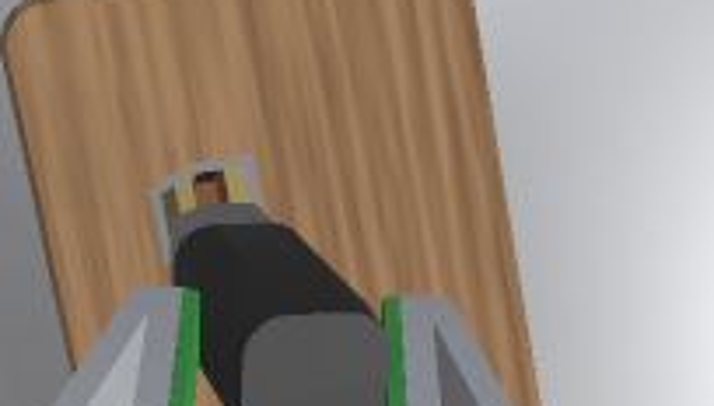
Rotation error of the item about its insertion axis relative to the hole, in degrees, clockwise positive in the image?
+12

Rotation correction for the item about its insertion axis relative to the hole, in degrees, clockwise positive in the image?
-12

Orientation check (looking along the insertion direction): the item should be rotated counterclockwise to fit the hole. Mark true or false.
True

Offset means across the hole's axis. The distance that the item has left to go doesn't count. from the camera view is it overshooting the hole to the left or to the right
to the right

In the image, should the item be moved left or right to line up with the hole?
Left

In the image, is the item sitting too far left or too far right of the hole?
Right

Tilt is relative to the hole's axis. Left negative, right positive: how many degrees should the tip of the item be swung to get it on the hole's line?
14°

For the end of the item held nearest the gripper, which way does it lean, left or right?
right
